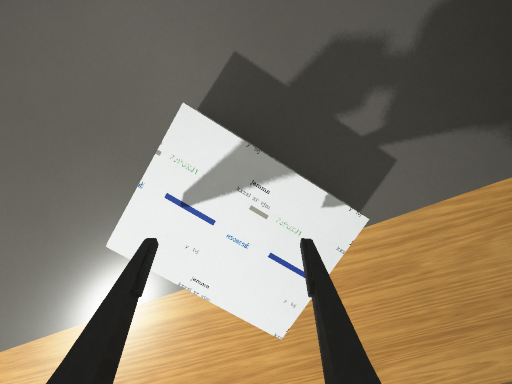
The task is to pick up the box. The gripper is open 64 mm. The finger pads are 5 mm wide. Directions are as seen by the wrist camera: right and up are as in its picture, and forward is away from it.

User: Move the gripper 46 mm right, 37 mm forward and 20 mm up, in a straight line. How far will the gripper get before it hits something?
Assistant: About 24 mm

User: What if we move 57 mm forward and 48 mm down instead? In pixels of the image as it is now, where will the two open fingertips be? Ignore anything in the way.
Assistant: (190, 295) and (285, 295)

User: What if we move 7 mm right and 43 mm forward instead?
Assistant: (194, 227) and (298, 227)

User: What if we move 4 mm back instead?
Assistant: (154, 242) and (301, 242)

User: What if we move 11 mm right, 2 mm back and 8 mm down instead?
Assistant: (181, 260) and (326, 260)

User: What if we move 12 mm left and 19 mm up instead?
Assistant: (131, 198) and (273, 199)

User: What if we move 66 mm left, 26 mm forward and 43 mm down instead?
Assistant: (56, 309) and (173, 309)

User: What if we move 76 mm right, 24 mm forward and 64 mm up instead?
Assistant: (314, 114) and (431, 115)
